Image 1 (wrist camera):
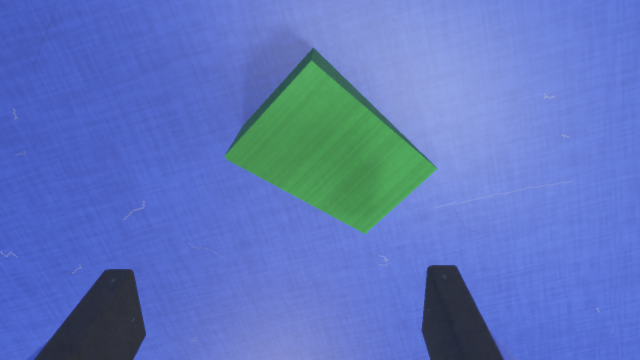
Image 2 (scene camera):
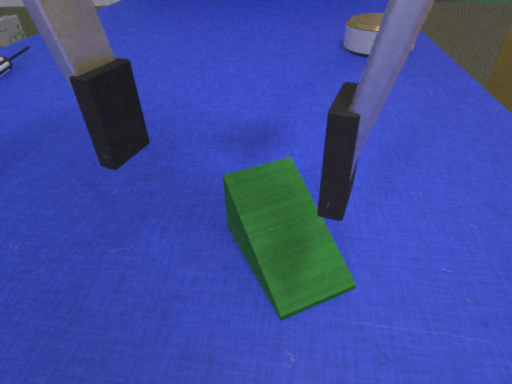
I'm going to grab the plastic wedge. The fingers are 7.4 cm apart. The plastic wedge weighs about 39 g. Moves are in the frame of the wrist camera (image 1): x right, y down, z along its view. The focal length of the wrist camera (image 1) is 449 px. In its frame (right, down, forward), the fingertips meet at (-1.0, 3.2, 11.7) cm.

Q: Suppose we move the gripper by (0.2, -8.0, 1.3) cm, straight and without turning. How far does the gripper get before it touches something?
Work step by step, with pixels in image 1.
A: Path of the gripper's tip: (282, 301) to (293, 14)
Height above the table: 5.9 cm to 1.7 cm
Nothing is in the way.
Answer: All the way

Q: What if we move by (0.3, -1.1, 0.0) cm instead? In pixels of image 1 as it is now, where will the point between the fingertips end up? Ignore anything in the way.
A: (294, 258)

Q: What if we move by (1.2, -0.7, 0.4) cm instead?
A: (327, 270)

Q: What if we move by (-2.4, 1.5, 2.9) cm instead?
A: (217, 323)
